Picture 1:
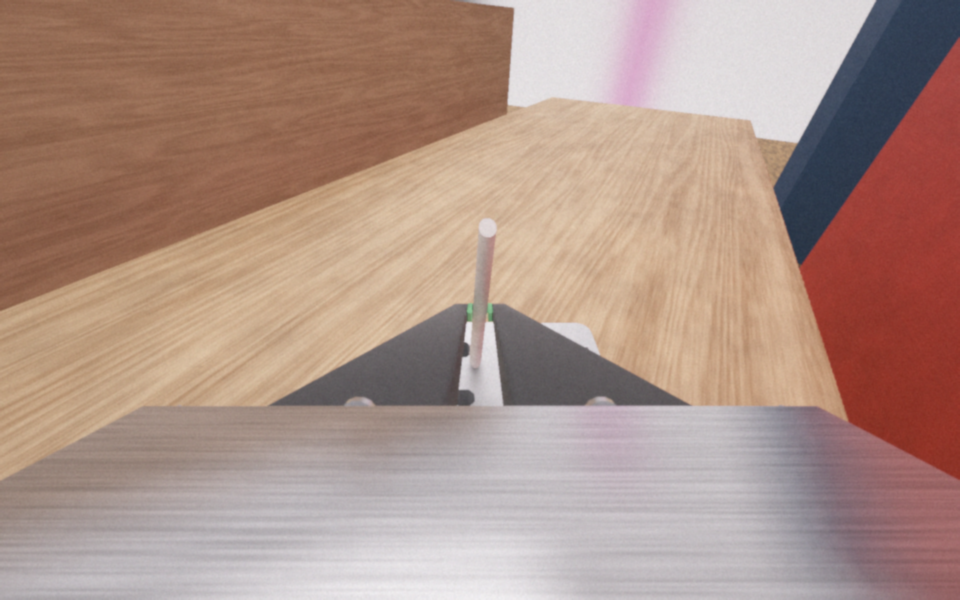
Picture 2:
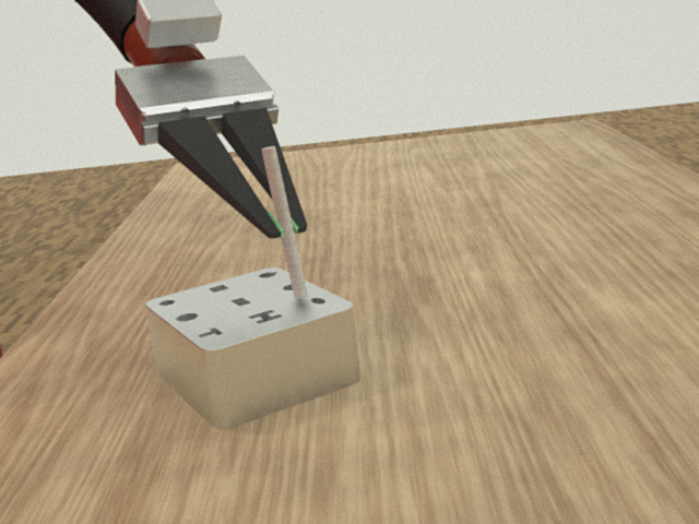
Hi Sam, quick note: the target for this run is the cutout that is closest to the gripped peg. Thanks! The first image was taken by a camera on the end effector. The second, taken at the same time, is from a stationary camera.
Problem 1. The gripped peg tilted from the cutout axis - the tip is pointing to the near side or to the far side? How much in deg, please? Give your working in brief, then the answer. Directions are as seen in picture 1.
Tip at (475, 358)
50 mm back along its center line: (481, 291)
If it were straight, that would be at (478, 281)
The difference has a component of 9.4 px to the near side
At about 1.34 px/mm, that's 9.4 / 1.34 = 7.0 mm
Its top leans asin(7.0 / 50) = 8° that way, so its tip points to the far side
Answer: far side, 8 deg
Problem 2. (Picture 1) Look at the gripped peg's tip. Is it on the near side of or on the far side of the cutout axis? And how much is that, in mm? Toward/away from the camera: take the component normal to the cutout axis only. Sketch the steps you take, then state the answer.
Picture 1: tip at (475, 358), cutout at (464, 349)
Picture 2: tip at (300, 295), cutout at (318, 300)
Let g be the gap along the axis, d the offset away from picture 1's camera, and s the offset to the right in picture 1
s ≈ 6.0 mm
In picture 1 it looks -4.7 mm out along the axis: 0.69 g + 0.72 d - 0.02 s = -4.7
In picture 2 it looks 3.9 mm out along the axis: 0.94 g - 0.3 d - 0.14 s = 3.9
Solving: g = 2.3 mm, d = -8.6 mm
Answer: near side, 8.6 mm
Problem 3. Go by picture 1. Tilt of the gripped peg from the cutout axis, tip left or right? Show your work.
Tip at (475, 358)
50 mm back along its center line: (481, 291)
If it were straight, that would be at (478, 281)
The difference has a component of 3.6 px right
At about 2.29 px/mm, that's 3.6 / 2.29 = 1.6 mm
Its top leans asin(1.6 / 50) = 2° that way, so its tip points left
Answer: left
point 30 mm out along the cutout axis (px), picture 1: (464, 307)
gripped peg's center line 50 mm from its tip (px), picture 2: (281, 207)
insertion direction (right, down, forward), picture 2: [0.11, 0.95, 0.29]
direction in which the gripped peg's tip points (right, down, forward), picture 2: [0.20, 0.96, 0.18]
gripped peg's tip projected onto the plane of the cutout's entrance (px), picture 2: (301, 299)
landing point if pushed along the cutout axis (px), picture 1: (475, 361)
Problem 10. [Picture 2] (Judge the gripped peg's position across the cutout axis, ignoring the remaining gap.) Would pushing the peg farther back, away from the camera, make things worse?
Yes
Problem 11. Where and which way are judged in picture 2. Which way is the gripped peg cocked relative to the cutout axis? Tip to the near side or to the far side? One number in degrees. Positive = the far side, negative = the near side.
-7
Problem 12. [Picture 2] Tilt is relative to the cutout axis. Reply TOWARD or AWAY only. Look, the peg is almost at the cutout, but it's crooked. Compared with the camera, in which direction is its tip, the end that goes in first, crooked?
TOWARD
